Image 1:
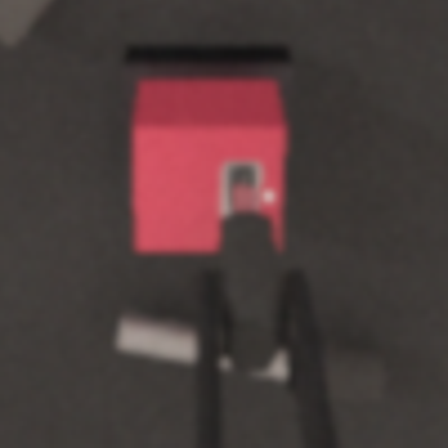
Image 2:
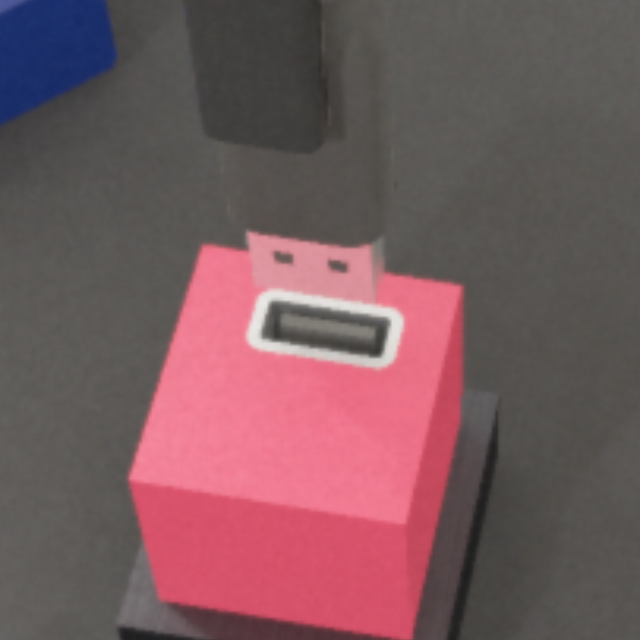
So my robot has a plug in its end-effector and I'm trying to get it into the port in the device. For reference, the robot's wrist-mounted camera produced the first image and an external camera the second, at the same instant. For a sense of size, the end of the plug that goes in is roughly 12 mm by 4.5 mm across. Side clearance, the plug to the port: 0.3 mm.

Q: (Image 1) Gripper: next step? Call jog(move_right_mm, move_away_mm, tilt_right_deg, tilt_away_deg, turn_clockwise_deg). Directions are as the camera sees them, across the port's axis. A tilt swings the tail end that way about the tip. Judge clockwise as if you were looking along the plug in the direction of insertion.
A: jog(-0.1, 0.2, 0, 0, 0)
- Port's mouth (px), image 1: [241, 195]
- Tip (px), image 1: [243, 215]
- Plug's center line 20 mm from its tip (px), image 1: [247, 269]
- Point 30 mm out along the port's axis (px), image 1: [247, 275]
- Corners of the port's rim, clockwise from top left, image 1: [228, 166], [255, 166], [253, 224], [227, 224]
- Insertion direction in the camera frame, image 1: [0.01, -0.45, 0.89]
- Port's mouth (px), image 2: [325, 328]
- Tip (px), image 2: [319, 278]
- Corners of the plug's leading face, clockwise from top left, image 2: [264, 250], [385, 269], [375, 306], [253, 287]
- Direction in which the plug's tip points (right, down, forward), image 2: [-0.06, 0.52, 0.85]
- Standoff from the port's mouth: 8 mm
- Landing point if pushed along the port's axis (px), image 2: [324, 327]
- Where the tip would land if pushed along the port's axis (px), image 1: [242, 194]
